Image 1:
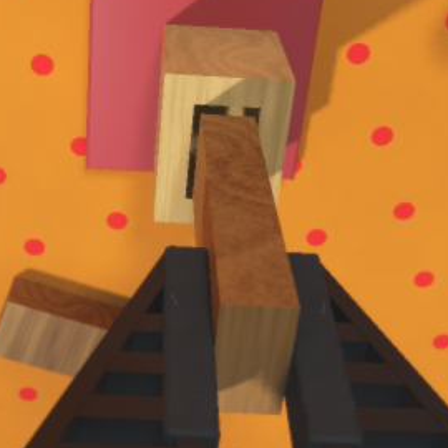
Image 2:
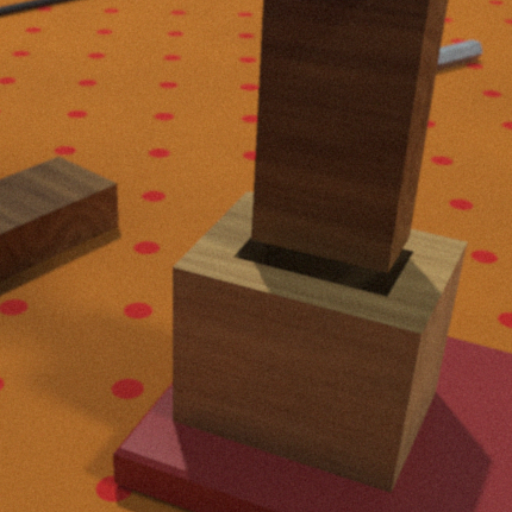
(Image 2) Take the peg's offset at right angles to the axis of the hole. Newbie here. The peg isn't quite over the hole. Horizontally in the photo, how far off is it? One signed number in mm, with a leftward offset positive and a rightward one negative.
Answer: -1 mm
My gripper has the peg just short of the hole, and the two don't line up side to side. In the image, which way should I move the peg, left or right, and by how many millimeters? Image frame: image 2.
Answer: Left, 1 mm
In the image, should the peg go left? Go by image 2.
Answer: Yes
